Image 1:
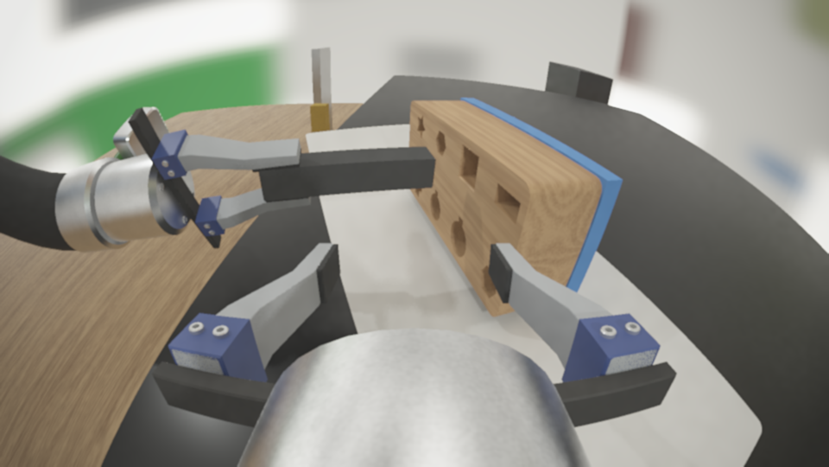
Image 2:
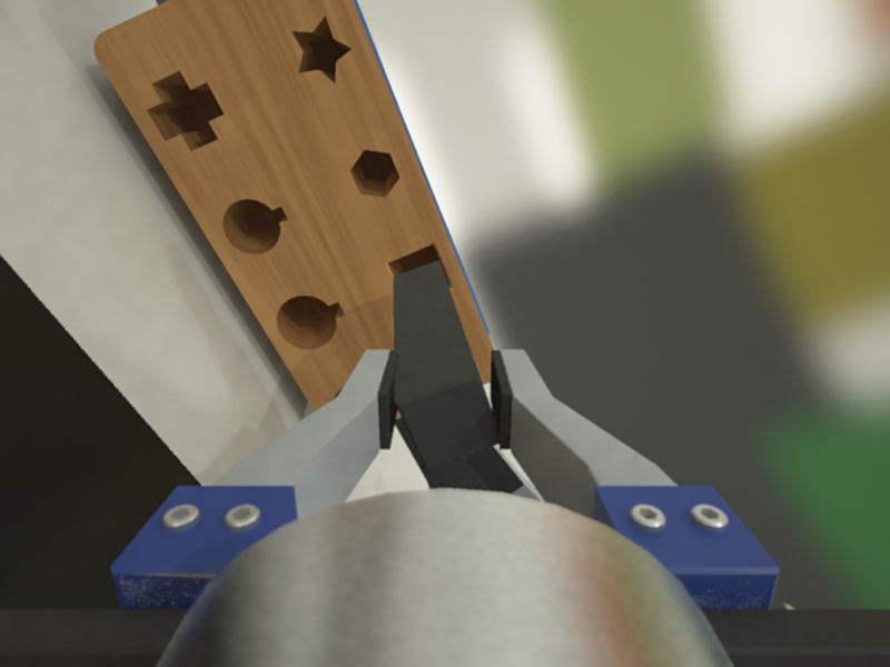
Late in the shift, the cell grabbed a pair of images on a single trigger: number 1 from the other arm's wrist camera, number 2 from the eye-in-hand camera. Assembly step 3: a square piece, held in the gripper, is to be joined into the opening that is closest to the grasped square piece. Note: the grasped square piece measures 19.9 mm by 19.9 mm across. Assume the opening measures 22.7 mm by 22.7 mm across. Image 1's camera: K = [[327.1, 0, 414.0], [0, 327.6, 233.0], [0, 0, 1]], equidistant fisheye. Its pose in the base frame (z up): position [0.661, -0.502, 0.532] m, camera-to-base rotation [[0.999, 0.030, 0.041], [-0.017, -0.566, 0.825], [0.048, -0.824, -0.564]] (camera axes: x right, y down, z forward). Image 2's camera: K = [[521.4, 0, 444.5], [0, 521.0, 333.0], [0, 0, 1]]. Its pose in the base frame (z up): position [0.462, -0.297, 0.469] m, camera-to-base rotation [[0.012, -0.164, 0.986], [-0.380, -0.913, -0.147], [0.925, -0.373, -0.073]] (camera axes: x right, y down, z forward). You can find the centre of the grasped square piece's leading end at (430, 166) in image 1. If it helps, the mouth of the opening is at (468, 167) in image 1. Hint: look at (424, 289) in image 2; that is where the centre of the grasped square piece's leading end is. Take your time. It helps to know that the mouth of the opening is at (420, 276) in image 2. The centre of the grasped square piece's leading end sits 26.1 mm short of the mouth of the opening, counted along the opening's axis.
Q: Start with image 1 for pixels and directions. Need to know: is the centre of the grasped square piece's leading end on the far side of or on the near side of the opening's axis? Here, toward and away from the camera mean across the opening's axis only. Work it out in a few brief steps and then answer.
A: Image 1: tip at (430, 166), opening at (468, 167)
Image 2: tip at (424, 289), opening at (420, 276)
Let g be the gap along the axis, d the offset away from image 1's camera, and s the offset downward in image 1
s ≈ -2.1 mm
In image 1 it looks 24.1 mm out along the axis: 0.89 g + 0.45 d = 24.1
In image 2 it looks 5.8 mm out along the axis: 0.32 g - 0.75 d + 0.58 s = 5.8
Solving: g = 26.2 mm, d = 1.8 mm
So: Far side
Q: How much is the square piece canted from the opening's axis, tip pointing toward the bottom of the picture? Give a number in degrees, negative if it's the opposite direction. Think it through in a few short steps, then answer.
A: Tip at (430, 166)
50 mm back along its center line: (351, 170)
If it were straight, that would be at (351, 173)
The difference has a component of 2.7 px toward the top of the picture
At about 1.65 px/mm, that's 2.7 / 1.65 = 1.6 mm
Its back end leans asin(1.6 / 50) = 2° that way, so its tip points toward the bottom of the picture
So: 2
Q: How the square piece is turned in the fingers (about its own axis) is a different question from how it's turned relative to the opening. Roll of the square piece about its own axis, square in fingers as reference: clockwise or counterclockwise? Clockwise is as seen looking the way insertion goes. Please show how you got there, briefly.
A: Across its tip, its midline runs from (428, 179) to (431, 153)
Square in the fingers, that would run from (427, 176) to (432, 156)
So it's rolled about 19° counterclockwise
So: Counterclockwise
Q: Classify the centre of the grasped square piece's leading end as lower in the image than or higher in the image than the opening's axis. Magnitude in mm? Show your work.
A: Tip at (430, 166), opening at (468, 167)
Gap along the axis ≈ 26.1 mm
Pushed straight in, it lands at (466, 164)
Its miss has a component of 3.2 px toward the top of the picture
Scale that way ≈ 1.5 px/mm
Offset = 3.2 / 1.5 = 2.1 mm
So: Higher, 2.1 mm
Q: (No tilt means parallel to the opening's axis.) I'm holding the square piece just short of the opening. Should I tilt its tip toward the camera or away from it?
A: Away from the camera.
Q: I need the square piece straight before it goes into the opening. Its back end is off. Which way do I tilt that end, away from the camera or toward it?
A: Toward the camera.
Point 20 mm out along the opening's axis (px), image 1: (440, 169)
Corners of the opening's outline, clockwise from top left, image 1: (462, 145), (478, 157), (473, 190), (459, 175)
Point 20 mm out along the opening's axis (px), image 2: (422, 291)
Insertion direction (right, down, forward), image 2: [-0.10, -0.42, 0.90]
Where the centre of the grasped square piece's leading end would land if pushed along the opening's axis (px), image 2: (420, 270)
